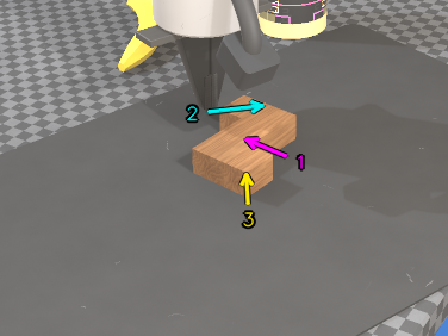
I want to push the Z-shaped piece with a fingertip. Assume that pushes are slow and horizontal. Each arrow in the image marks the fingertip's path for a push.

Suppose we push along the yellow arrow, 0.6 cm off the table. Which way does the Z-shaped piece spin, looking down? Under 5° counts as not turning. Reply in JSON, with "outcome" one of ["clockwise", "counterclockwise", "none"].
{"outcome": "none"}
